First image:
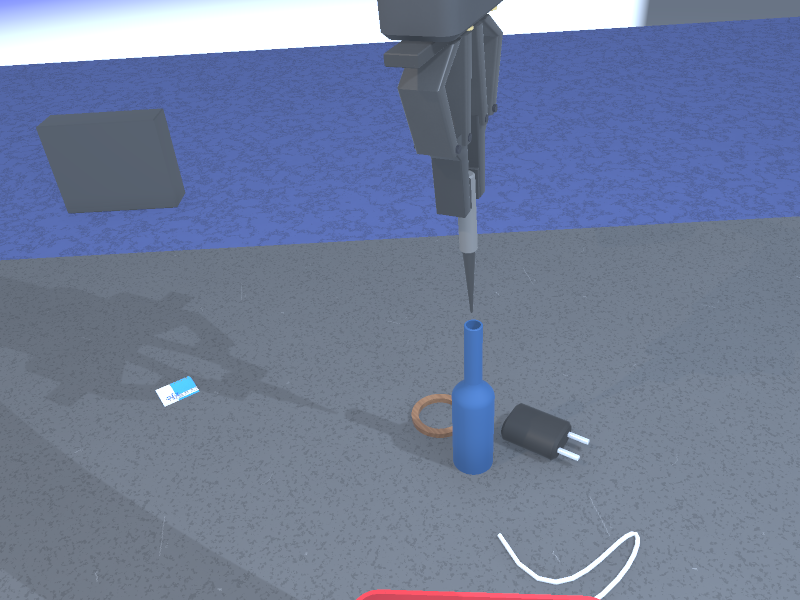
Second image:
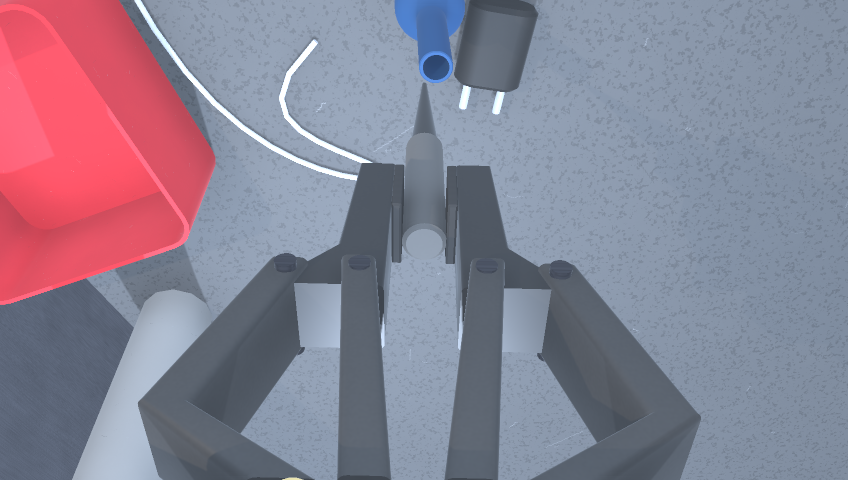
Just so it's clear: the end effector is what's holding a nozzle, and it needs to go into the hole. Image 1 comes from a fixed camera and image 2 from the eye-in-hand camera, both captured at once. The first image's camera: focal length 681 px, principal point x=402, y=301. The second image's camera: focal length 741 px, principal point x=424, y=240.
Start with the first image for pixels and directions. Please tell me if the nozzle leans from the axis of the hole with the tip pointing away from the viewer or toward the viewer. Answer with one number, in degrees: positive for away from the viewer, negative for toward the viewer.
1
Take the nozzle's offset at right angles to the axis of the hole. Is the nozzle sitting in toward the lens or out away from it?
in
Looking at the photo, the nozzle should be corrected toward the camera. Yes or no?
No
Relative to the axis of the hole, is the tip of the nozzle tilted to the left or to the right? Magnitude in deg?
right, 2°
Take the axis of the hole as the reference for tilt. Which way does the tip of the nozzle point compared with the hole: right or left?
Right
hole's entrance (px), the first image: x=473, y=324
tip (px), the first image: x=471, y=311
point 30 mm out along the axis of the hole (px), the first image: x=473, y=287
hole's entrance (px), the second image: x=436, y=67
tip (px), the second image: x=424, y=84
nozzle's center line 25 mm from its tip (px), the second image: x=424, y=115
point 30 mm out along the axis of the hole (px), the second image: x=439, y=104
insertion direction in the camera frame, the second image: [-0.03, -0.59, 0.80]
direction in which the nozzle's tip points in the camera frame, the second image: [0.00, -0.57, 0.82]
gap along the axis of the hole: 14 mm
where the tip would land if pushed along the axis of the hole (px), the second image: x=423, y=68
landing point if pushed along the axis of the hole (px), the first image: x=471, y=328
